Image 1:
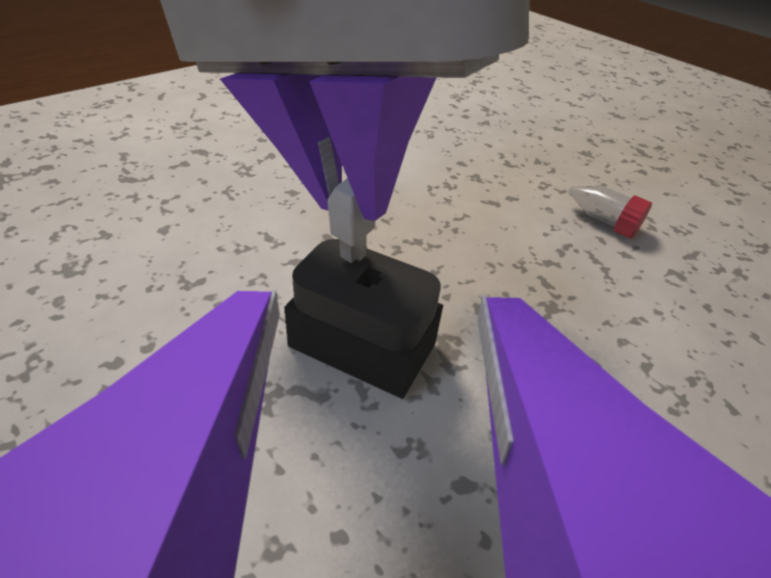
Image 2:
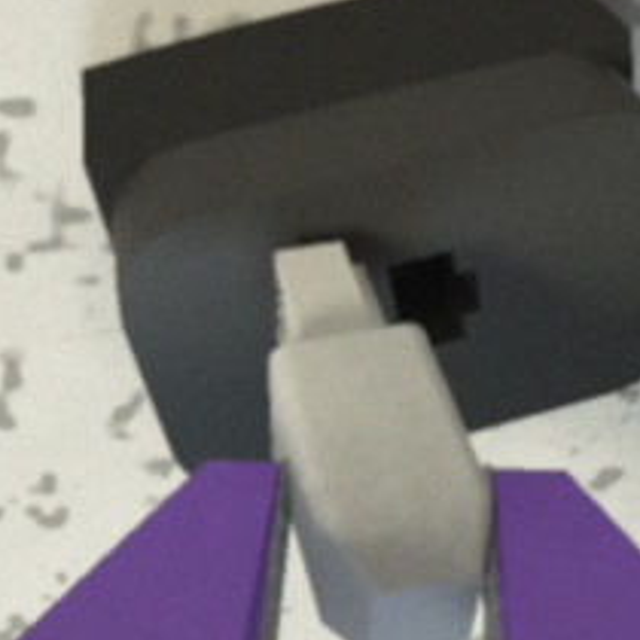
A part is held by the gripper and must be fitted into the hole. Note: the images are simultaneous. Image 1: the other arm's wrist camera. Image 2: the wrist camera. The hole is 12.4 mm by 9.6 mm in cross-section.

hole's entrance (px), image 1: (368, 277)
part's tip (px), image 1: (353, 253)
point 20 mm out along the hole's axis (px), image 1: (370, 242)
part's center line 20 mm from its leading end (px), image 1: (352, 222)
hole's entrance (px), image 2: (427, 303)
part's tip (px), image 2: (308, 288)
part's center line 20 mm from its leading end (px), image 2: (358, 433)
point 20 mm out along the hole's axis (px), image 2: (482, 420)
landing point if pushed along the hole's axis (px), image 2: (302, 272)
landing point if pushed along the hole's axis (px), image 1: (353, 258)
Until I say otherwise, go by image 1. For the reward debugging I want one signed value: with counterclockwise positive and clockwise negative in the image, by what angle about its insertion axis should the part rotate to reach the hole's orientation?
10°
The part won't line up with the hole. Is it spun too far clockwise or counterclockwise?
It's spun 10° too far clockwise.
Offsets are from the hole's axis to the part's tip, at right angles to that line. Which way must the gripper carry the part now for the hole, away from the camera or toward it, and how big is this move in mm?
Toward the camera, 13.0 mm.
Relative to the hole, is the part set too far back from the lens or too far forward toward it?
Too far back from the lens, 13.0 mm.
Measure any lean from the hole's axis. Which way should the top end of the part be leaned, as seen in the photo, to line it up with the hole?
Right
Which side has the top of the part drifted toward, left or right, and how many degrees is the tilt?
Left, 3°
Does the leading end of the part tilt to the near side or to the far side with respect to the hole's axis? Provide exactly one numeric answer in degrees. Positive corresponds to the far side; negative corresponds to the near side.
8
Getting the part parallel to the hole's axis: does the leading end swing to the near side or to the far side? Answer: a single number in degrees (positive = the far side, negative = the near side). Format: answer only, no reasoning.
-8
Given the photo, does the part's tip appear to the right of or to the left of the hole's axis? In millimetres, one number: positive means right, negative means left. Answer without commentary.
-7.4
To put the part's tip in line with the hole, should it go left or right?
right
